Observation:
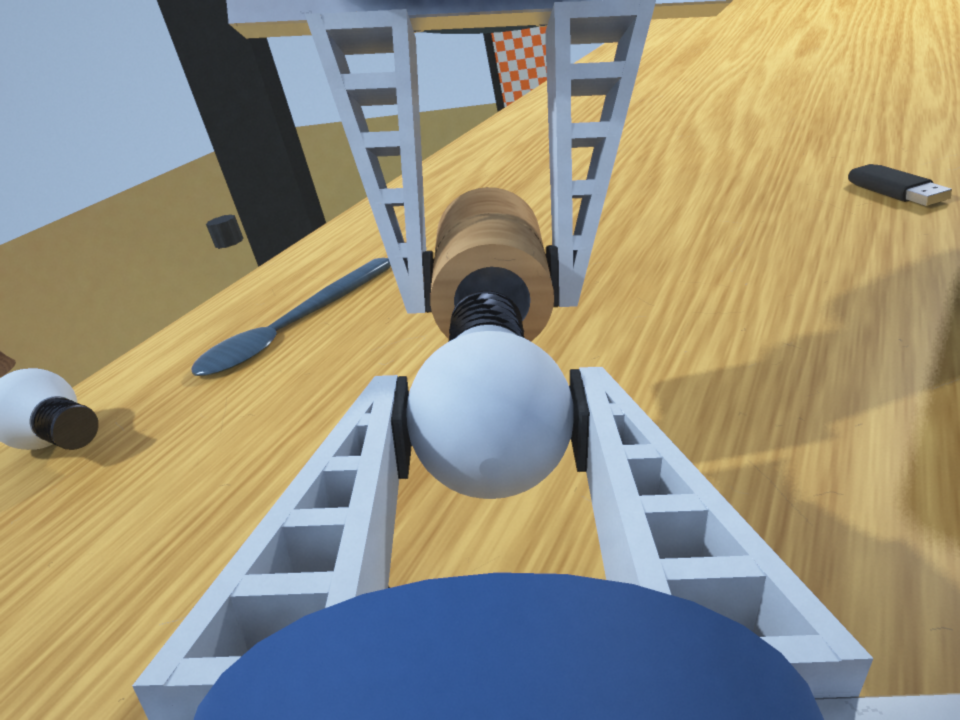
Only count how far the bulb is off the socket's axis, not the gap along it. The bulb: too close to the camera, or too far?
Too far

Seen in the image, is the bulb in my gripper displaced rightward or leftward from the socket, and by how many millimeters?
Leftward, 1.7 mm

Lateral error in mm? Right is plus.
-1.7 mm

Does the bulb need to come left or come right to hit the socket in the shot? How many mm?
Right, 1.7 mm
